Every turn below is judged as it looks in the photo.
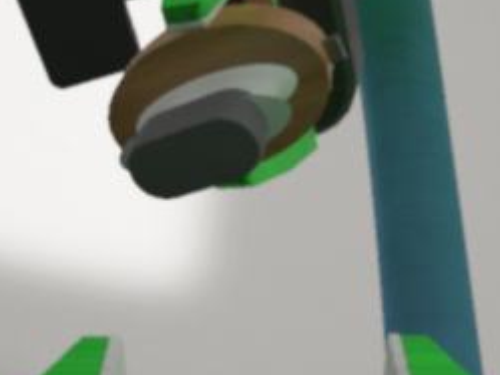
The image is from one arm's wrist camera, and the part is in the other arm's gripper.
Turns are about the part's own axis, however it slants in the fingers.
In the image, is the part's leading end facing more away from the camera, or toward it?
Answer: toward

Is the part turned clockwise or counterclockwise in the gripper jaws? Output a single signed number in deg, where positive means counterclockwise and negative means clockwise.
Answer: 11.6

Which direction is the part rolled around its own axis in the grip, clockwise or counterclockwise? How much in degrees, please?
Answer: counterclockwise, 11.6°
